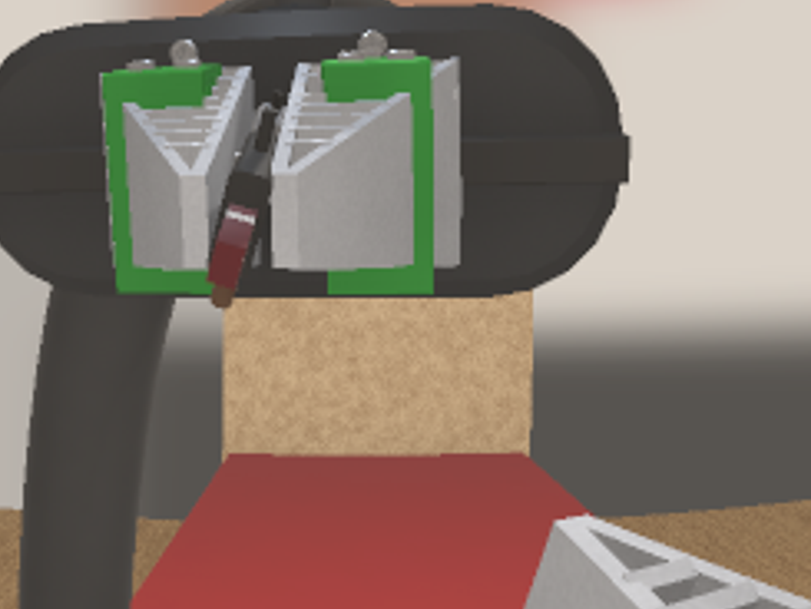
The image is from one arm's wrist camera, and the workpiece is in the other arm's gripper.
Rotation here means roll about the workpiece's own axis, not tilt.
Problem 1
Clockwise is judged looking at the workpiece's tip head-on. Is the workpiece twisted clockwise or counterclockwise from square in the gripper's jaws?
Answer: clockwise
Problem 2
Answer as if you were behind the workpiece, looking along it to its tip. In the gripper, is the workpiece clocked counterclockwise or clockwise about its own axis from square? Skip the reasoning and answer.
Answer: counterclockwise
